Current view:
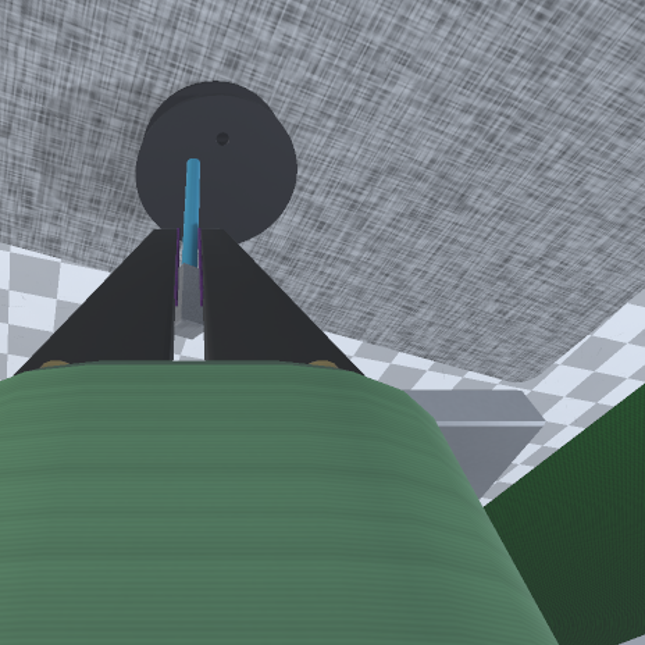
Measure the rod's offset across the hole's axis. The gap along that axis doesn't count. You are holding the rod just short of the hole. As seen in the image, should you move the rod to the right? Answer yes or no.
Yes

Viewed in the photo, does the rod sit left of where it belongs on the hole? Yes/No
Yes

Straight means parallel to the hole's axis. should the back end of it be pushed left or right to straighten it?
right

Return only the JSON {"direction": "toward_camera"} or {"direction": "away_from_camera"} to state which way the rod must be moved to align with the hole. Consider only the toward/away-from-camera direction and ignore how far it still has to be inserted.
{"direction": "toward_camera"}

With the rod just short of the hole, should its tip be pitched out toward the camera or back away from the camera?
Back away from the camera

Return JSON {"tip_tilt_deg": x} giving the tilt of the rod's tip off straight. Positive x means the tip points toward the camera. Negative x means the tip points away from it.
{"tip_tilt_deg": 19}

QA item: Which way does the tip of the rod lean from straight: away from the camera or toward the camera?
The tip leans 19° toward the camera.
